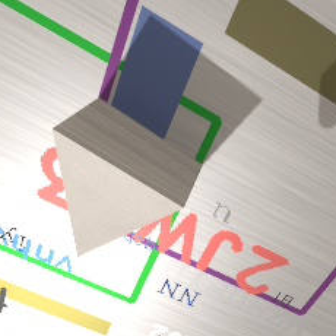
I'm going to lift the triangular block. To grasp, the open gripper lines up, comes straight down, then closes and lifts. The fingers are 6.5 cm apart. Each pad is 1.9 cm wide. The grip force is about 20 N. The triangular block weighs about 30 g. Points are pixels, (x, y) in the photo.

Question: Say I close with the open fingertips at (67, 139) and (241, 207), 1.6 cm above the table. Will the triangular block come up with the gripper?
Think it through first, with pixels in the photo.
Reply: Way in: clear.
The fingers overlap it by 2.1 cm from their tips.
Width at the pads: 3.9 cm
Once gripped, the pads press on it about 5° from head-on.
Weight: about 30 g
Center of mass: (123, 179), 0.8 cm horizontally from the middle of where it's gripped
The pads can hold that.
Answer: Yes
